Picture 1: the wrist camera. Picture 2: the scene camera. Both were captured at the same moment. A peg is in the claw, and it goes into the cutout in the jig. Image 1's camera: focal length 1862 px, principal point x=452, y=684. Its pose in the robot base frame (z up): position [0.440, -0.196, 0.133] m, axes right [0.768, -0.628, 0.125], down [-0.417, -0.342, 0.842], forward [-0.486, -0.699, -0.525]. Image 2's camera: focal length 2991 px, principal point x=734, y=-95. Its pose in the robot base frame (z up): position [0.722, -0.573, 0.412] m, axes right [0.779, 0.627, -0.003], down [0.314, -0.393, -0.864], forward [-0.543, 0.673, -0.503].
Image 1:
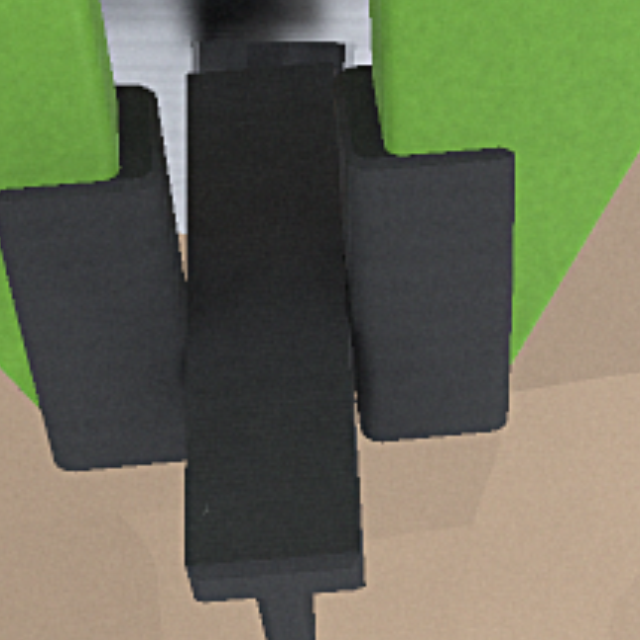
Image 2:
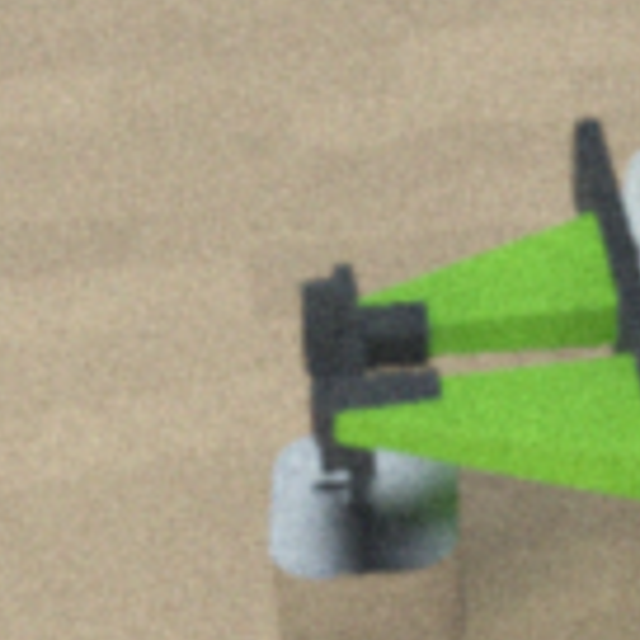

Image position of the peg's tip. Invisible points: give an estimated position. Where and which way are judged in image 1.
x=268, y=117
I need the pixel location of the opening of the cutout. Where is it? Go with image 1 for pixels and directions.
x=271, y=106
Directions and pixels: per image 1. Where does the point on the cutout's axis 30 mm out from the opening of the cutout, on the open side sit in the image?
x=304, y=406
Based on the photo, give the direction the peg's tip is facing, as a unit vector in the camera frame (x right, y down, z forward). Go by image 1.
[-0.07, -0.86, 0.51]
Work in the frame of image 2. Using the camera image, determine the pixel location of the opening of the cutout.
x=341, y=482
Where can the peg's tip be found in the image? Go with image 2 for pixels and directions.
x=348, y=468
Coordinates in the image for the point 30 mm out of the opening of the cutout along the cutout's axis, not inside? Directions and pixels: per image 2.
x=330, y=362
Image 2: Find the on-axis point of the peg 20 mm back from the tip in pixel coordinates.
x=338, y=385
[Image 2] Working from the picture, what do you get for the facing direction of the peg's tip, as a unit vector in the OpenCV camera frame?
[0.03, 0.89, 0.46]
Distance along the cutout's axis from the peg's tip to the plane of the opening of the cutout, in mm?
3.0 mm
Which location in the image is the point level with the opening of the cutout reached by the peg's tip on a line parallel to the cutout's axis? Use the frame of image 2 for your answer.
x=349, y=480
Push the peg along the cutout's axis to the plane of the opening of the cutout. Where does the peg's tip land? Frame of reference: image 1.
x=266, y=90
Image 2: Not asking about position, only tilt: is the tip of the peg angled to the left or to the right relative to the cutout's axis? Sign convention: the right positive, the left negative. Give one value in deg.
1
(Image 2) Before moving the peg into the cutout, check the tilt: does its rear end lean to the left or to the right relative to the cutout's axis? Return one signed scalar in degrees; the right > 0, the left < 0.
-1
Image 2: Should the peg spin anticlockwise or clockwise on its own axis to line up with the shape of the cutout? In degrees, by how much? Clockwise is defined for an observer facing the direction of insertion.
9° clockwise
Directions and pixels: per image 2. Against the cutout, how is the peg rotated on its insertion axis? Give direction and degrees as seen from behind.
Anticlockwise 9°
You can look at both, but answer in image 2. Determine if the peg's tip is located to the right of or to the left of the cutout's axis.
right
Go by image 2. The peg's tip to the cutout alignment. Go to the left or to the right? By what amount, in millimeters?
1.6 mm left
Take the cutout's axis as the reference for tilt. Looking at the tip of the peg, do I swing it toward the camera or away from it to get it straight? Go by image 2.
Away
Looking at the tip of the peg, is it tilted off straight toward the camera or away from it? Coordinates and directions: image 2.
Toward
